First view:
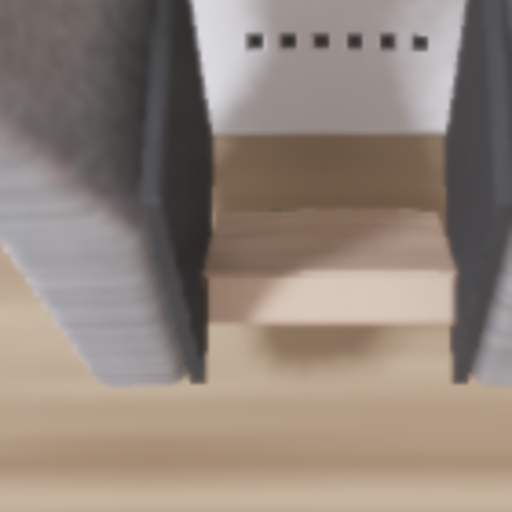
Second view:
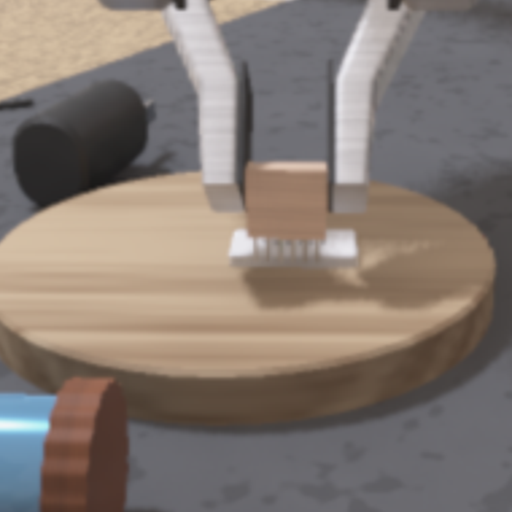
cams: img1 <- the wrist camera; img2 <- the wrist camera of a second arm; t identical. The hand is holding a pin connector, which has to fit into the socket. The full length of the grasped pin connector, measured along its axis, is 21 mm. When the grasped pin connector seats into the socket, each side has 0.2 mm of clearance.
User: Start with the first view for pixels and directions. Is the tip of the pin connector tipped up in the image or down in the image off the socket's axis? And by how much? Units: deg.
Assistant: up, 4°
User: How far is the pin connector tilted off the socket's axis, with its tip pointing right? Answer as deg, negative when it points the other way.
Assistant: -1
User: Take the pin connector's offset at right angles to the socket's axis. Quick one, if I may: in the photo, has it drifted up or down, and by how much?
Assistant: Down, 13.4 mm
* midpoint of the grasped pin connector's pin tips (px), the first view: [325, 212]
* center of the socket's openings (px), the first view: [337, 42]
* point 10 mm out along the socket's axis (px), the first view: [338, 53]
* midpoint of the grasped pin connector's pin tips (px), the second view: [286, 261]
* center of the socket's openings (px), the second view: [293, 242]
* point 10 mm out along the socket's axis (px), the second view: [293, 199]
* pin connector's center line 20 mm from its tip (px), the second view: [286, 172]
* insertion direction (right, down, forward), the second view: [0.02, 0.94, 0.34]
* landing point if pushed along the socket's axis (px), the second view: [286, 266]
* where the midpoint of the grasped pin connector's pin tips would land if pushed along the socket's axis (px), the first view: [325, 209]
